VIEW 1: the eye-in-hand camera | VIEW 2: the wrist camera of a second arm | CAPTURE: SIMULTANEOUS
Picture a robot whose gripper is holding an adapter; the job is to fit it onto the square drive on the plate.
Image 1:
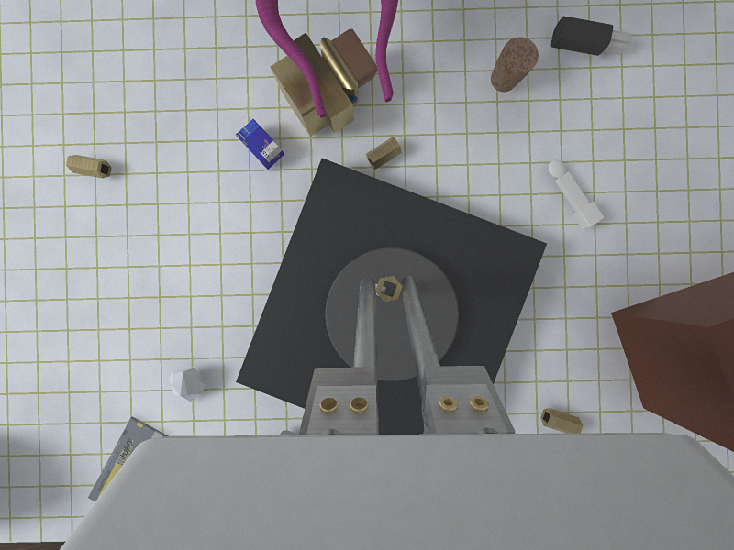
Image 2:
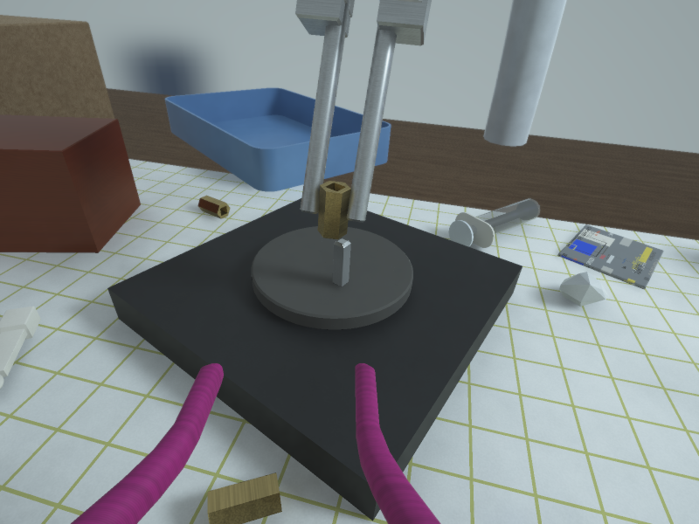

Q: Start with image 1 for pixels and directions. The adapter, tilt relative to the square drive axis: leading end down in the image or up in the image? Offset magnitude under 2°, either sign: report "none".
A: none
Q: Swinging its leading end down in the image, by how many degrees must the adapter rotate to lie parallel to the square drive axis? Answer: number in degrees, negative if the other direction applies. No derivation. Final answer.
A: -0.3
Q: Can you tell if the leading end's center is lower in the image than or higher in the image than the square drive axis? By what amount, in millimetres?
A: Higher, 2.2 mm
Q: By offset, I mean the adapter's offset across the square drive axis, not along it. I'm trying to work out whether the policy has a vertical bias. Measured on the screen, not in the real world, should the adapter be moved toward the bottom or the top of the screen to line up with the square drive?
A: Bottom
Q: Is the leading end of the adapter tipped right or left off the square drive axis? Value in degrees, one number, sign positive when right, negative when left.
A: 2.3
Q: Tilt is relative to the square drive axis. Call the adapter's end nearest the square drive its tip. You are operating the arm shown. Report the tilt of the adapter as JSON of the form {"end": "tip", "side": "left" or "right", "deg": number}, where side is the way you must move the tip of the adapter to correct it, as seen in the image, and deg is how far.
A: {"end": "tip", "side": "left", "deg": 2.3}
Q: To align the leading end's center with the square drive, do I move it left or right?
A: Left
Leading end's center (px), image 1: (387, 287)
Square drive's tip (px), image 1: (379, 290)
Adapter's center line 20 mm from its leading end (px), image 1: (388, 288)
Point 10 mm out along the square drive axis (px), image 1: (380, 291)
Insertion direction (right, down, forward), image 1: [0.01, 0.00, 1.00]
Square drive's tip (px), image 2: (342, 241)
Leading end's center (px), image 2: (332, 232)
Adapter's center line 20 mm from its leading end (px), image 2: (335, 194)
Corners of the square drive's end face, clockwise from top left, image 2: (334, 241), (341, 237), (349, 240), (343, 245)
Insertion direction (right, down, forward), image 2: [-0.05, 0.83, 0.55]
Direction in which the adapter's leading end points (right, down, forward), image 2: [-0.09, 0.82, 0.56]
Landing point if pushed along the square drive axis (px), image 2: (331, 241)
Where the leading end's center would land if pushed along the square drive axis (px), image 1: (387, 287)
